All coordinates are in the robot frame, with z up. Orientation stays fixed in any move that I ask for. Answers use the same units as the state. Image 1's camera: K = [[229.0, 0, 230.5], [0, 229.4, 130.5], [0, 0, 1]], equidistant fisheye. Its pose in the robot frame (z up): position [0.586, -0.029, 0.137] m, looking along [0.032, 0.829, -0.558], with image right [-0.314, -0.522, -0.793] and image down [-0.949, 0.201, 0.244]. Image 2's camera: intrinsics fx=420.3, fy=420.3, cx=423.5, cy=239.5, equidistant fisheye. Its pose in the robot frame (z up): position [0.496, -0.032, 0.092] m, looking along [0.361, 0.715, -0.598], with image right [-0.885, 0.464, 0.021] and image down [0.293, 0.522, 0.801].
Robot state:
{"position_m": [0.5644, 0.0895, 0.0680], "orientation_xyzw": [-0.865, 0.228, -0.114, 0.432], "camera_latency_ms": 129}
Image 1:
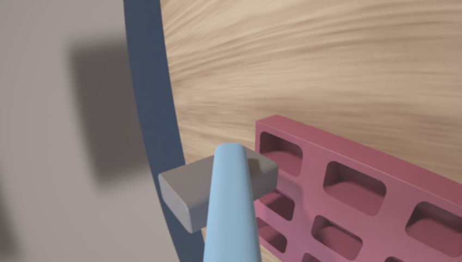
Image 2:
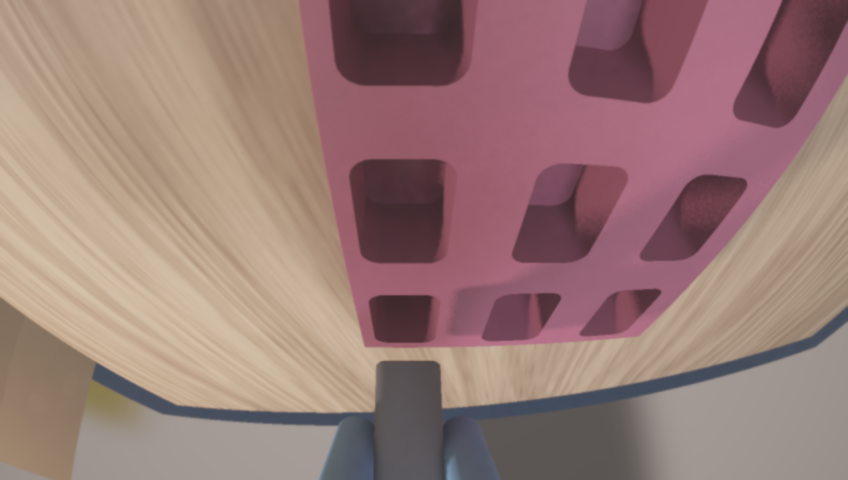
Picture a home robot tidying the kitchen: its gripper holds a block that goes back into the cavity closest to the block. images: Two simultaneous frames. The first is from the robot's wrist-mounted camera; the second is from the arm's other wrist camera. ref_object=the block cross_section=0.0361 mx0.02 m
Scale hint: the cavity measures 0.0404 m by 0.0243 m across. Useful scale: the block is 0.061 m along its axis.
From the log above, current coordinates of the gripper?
[0.5644, 0.0895, 0.0680]
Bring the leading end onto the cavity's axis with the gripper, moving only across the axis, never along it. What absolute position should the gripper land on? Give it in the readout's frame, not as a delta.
[0.5660, 0.0900, 0.0680]
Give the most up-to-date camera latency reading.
129 ms
